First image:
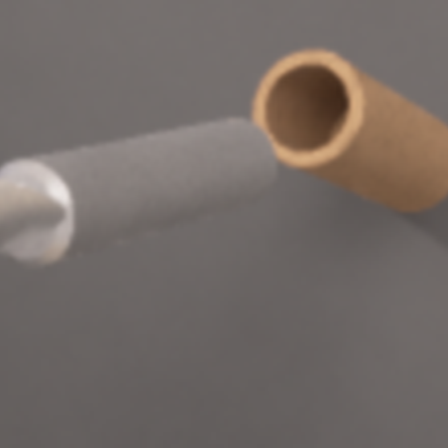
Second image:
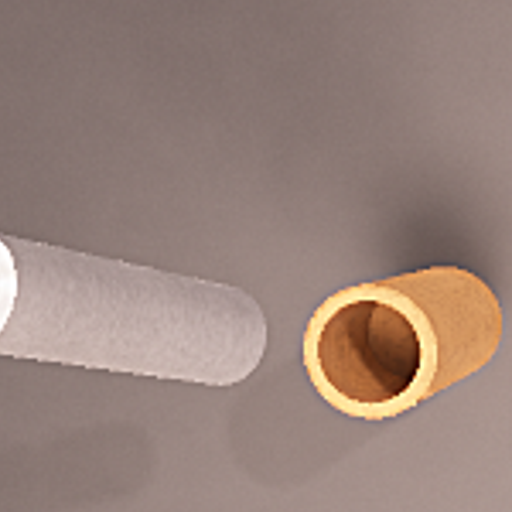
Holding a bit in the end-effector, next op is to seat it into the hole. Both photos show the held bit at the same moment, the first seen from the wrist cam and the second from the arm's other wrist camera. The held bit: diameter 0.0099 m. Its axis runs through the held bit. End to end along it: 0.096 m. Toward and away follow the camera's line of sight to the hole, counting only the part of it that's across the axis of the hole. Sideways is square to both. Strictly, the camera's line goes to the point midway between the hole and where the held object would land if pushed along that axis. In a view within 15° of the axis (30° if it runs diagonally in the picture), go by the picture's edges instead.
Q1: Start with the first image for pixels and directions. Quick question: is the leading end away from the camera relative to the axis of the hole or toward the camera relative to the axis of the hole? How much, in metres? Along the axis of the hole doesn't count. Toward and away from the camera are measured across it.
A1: Toward, 0.0047 m
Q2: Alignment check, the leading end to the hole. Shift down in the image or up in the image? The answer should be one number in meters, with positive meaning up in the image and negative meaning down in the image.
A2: +0.0088
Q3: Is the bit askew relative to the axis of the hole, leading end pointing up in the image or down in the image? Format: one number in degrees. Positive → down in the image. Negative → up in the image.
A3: -16
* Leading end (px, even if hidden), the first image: (241, 161)
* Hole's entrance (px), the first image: (306, 107)
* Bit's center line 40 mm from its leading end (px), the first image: (42, 210)
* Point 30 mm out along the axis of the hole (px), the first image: (206, 55)
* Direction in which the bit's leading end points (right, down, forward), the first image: [0.55, -0.21, 0.81]
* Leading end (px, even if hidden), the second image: (227, 336)
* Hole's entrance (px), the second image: (368, 352)
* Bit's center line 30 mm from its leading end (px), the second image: (54, 304)
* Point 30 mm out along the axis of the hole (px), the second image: (294, 380)
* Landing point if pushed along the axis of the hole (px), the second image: (282, 321)
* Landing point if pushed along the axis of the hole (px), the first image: (306, 188)
